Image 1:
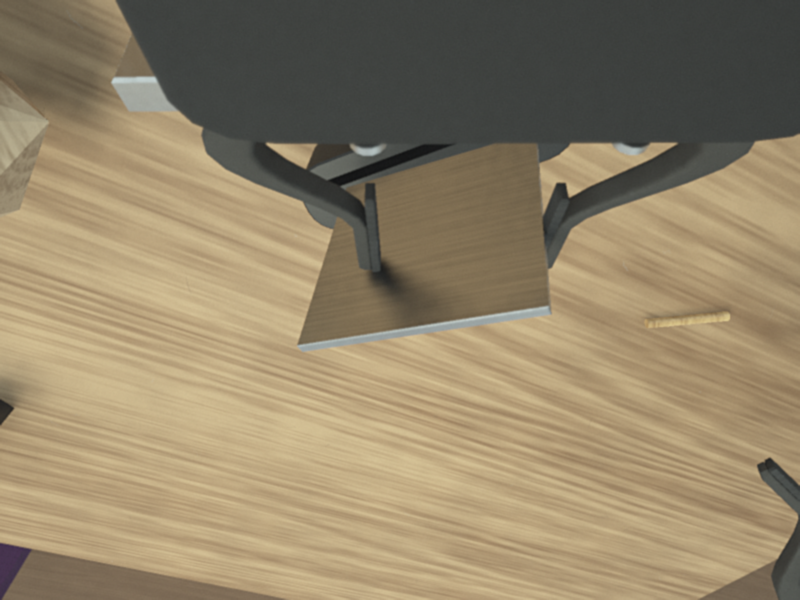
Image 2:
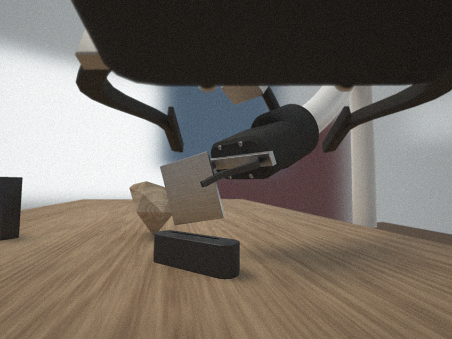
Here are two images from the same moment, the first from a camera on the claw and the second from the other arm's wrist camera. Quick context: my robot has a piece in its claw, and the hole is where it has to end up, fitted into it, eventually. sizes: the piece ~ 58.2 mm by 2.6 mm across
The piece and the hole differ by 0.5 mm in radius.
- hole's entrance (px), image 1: (412,154)
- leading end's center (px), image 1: (435,165)
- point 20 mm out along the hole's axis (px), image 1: (413,180)
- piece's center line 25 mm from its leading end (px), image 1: (427,222)
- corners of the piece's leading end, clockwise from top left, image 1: (346,187), (535,131), (537,139), (350,193)
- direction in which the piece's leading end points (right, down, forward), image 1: [0.13, -0.77, 0.63]
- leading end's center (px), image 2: (198,221)
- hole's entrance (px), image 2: (193,235)
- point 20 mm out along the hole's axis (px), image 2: (193,213)
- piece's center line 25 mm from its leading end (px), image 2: (191,195)
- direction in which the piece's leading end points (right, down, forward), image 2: [0.25, 0.97, -0.02]
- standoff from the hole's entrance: 13.3 mm
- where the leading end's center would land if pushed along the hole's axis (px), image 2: (198,236)
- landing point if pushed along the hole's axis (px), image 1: (433,148)
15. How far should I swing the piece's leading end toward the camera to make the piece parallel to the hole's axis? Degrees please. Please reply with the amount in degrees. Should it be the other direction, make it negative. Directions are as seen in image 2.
1
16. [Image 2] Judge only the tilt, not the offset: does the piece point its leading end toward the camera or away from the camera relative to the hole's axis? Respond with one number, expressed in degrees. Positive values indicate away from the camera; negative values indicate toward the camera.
1
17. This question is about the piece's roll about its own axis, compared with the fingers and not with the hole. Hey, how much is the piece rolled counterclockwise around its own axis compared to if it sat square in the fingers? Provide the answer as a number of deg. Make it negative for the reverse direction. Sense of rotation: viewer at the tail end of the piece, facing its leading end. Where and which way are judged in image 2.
24
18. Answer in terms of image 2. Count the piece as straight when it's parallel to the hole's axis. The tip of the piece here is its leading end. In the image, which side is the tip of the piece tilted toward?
Right
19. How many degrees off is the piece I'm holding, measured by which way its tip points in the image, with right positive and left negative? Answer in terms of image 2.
15°
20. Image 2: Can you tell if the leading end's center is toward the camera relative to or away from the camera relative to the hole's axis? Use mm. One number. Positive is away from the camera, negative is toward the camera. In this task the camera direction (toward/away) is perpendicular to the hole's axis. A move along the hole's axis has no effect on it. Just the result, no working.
-4.5
